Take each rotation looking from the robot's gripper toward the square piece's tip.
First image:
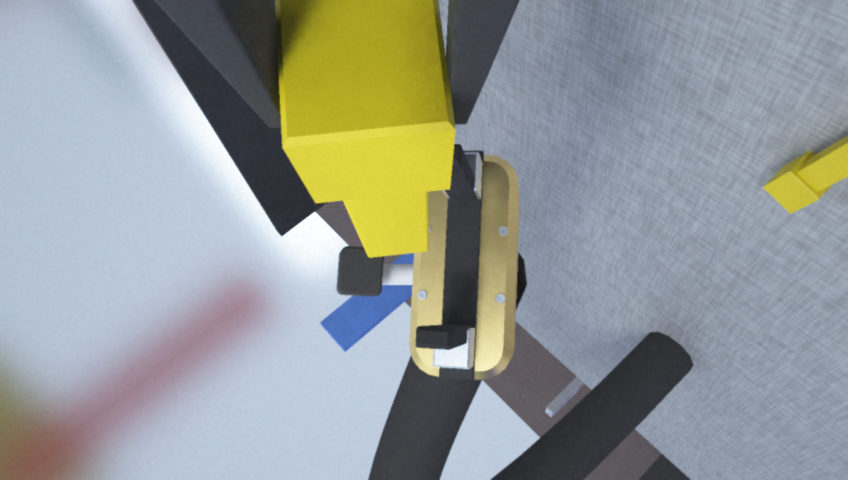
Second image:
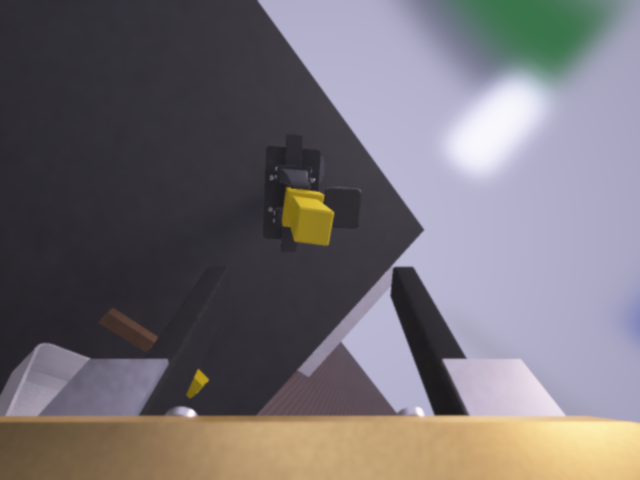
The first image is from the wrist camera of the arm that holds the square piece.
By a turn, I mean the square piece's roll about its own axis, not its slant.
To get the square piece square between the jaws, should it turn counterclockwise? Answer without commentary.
No

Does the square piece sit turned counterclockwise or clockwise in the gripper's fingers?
Counterclockwise
